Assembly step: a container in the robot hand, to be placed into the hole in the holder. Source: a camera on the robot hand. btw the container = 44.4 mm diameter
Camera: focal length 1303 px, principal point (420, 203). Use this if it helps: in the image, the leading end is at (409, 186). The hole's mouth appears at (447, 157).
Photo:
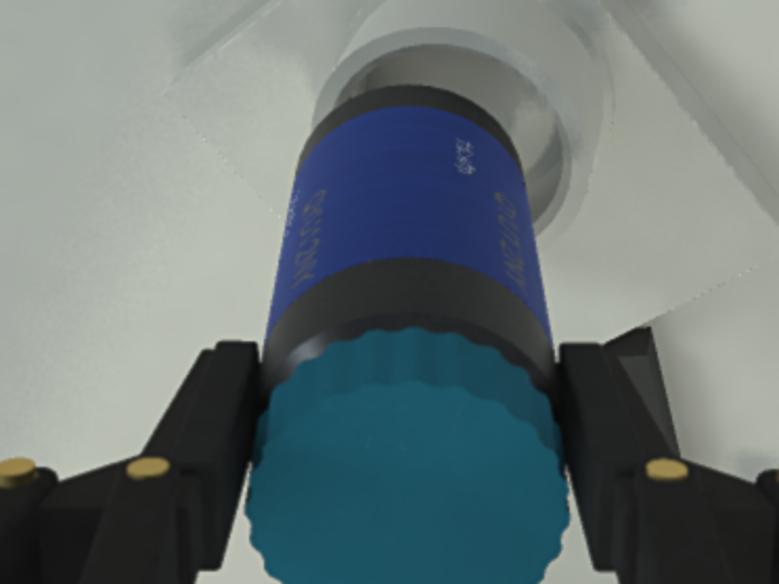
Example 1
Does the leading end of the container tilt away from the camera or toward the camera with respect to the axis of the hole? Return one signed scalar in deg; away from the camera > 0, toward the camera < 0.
10
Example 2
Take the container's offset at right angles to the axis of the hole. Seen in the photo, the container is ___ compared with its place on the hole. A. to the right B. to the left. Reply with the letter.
B
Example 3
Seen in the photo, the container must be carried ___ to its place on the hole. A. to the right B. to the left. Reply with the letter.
A
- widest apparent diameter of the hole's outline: 229 px
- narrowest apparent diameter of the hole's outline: 191 px
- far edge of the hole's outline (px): (410, 240)
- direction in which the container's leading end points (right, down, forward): [-0.01, -0.46, 0.89]
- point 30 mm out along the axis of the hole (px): (412, 240)
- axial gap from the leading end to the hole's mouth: 12.3 mm
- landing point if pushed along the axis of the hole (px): (423, 154)
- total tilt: 15 degrees
